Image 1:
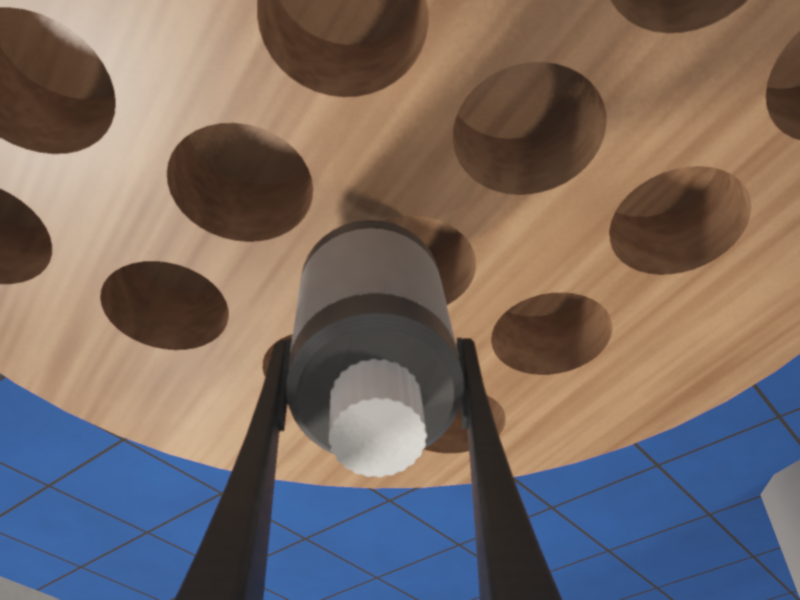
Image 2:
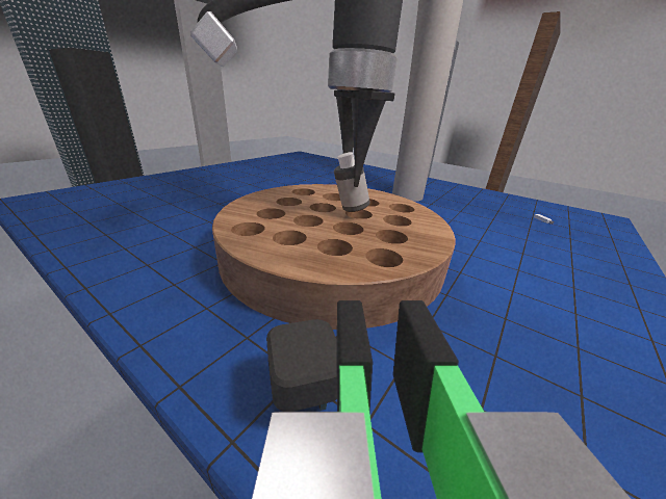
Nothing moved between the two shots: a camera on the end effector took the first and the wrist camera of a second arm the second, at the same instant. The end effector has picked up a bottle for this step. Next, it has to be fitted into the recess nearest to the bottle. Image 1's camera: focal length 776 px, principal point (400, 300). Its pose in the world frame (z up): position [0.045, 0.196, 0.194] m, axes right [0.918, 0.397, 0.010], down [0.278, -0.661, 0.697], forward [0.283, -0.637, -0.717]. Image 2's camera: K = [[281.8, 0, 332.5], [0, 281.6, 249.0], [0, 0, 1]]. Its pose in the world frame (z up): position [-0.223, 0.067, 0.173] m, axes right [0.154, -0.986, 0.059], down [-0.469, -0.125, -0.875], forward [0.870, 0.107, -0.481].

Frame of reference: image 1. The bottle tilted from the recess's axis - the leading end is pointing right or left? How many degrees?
Left, 3 degrees

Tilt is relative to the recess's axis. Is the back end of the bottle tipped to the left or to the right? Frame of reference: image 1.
right

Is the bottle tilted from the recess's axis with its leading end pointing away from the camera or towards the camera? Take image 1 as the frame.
Away

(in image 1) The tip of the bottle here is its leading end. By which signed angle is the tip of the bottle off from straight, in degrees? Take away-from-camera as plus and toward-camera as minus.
+17°

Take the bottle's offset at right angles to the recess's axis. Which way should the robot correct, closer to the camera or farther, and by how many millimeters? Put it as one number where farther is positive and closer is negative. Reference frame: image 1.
+7 mm

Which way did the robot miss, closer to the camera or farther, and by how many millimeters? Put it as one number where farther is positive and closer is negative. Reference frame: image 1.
-7 mm

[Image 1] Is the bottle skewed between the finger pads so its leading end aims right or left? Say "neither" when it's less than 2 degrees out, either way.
Left
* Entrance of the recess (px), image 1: (410, 267)
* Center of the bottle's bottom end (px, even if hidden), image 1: (370, 281)
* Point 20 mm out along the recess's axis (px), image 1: (411, 324)
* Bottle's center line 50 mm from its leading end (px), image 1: (376, 403)
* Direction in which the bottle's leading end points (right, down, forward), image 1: [-0.05, -0.45, 0.89]
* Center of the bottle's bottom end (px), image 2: (356, 206)
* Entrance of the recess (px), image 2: (358, 213)
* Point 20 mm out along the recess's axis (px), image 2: (360, 197)
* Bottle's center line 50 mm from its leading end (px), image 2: (347, 164)
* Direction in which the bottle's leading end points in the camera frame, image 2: [0.24, 0.84, 0.49]
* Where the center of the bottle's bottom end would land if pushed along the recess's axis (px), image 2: (355, 217)
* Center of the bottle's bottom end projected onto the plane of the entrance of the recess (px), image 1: (371, 245)
